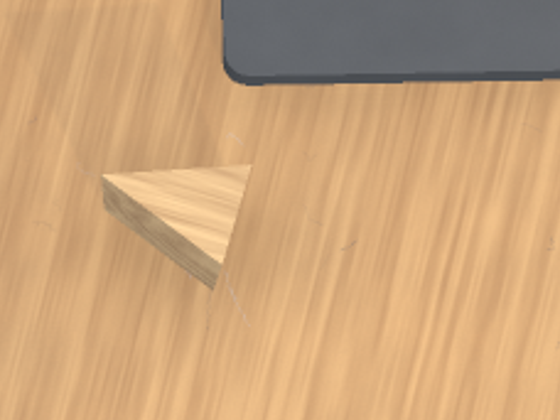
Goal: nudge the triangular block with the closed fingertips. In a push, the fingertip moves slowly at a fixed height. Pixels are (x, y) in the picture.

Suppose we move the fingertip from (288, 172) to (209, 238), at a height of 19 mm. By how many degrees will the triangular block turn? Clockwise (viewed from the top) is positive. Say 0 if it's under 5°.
14
